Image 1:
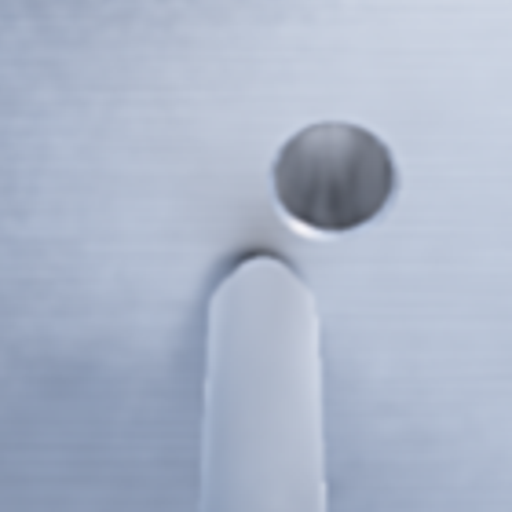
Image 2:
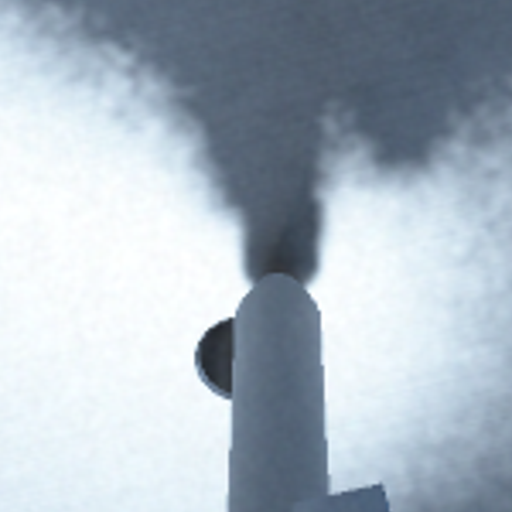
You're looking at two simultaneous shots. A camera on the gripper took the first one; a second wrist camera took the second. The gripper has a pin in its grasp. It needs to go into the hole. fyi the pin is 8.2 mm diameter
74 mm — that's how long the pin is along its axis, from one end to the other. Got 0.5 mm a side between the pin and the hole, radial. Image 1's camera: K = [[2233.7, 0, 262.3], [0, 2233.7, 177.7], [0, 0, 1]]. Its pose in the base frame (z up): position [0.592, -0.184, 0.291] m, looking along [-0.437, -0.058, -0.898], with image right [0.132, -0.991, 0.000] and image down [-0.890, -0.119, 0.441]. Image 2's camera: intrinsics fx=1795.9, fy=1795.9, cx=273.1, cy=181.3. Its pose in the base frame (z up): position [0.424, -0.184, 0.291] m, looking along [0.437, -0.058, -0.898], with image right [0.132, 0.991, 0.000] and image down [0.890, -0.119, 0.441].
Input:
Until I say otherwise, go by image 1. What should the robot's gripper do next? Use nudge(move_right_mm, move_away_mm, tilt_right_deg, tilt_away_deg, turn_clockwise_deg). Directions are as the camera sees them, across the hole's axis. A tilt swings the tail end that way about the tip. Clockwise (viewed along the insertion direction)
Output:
nudge(5.7, -7.5, 0, 0, 0)
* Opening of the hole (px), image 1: x=333, y=182
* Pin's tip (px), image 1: x=262, y=284
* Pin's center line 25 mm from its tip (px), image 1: x=262, y=464
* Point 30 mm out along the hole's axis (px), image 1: x=346, y=388
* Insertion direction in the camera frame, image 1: [0.00, -0.44, 0.90]
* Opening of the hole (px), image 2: x=245, y=359
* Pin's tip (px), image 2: x=277, y=294
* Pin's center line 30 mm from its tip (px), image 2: x=278, y=476
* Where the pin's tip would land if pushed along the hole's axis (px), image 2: x=277, y=282
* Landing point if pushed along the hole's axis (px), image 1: x=262, y=270
